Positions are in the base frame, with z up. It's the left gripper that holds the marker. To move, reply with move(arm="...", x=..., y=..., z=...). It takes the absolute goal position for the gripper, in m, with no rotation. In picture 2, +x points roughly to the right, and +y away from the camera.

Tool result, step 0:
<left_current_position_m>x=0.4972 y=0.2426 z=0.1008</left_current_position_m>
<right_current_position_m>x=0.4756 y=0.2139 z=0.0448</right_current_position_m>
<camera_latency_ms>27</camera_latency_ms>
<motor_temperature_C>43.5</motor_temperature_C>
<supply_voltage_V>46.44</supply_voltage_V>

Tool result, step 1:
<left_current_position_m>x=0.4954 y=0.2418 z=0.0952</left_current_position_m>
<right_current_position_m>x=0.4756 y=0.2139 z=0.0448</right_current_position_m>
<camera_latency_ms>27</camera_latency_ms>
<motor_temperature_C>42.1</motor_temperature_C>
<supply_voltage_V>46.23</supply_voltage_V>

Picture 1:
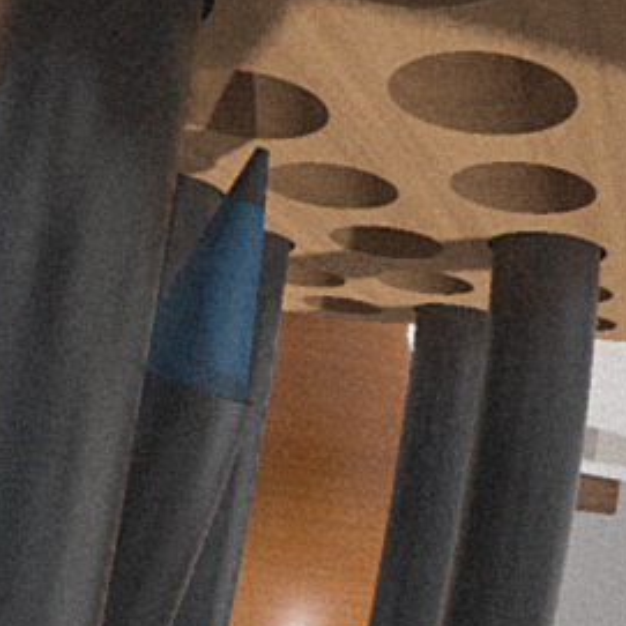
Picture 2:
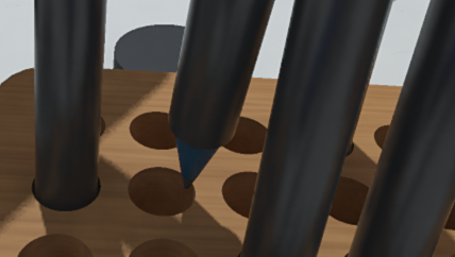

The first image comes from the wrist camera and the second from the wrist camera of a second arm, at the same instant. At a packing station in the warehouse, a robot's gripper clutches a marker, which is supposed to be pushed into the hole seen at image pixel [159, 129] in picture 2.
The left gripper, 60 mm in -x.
move(arm="left", x=0.4354, y=0.2418, z=0.0952)
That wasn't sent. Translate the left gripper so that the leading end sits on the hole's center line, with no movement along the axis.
move(arm="left", x=0.4911, y=0.2594, z=0.0952)
